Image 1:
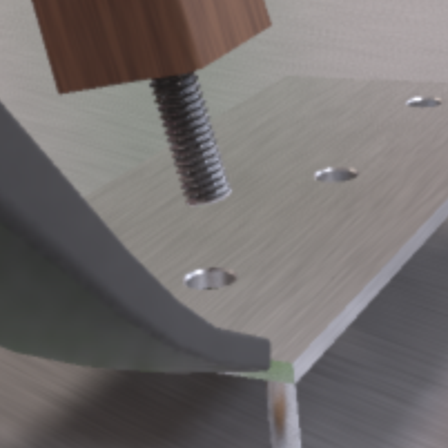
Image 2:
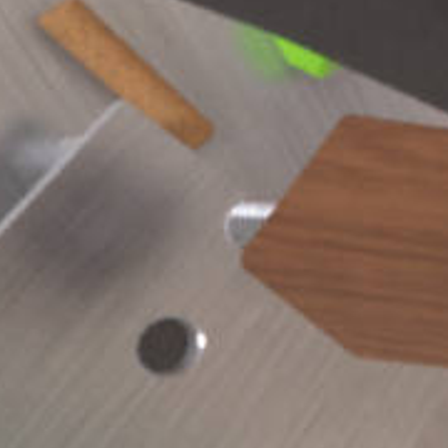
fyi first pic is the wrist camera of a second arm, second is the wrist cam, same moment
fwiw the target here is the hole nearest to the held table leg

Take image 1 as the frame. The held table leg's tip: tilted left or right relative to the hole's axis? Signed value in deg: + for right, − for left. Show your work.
Tip at (209, 197)
30 mm back along its center line: (152, 11)
If it were straight, that would be at (186, 6)
The difference has a component of 34.5 px left
At about 6.65 px/mm, that's 34.5 / 6.65 = 5.2 mm
Its back end leans asin(5.2 / 30) = 10° that way, so its tip points right
Answer: 10
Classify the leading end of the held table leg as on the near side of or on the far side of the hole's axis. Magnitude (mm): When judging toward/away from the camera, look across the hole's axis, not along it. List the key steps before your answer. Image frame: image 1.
Image 1: tip at (209, 197), hole at (210, 278)
Image 2: tip at (247, 224), hole at (170, 346)
Let g be the gap along the axis, d the offset away from image 1's camera, and s the offset to the right in image 1
s ≈ 1.5 mm
In image 1 it looks 12.9 mm out along the axis: 0.92 g + 0.38 d = 12.9
In image 2 it looks -19.7 mm across the axis (down is positive): 0.99 d + 0.16 s = -19.7
Solving: g = 22.3 mm, d = -20.1 mm
Answer: 20.1 mm to the near side
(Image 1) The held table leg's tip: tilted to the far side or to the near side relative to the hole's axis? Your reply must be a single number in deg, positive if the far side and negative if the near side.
-3
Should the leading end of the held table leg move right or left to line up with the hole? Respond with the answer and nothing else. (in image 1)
Left
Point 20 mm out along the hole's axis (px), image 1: (197, 174)
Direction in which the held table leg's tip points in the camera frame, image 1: [0.24, 0.86, 0.45]
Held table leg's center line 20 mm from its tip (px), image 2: (341, 236)
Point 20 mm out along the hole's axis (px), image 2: (232, 357)
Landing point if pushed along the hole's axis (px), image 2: (177, 222)
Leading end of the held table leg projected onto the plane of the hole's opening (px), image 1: (223, 322)
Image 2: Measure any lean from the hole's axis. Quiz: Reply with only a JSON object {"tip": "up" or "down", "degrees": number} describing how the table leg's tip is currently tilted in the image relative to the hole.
{"tip": "up", "degrees": 3}
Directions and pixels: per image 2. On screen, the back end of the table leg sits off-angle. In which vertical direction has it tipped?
Down
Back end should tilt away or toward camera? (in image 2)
toward
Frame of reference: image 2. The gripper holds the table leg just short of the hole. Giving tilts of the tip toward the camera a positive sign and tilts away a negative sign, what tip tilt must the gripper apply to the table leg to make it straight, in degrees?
-10°
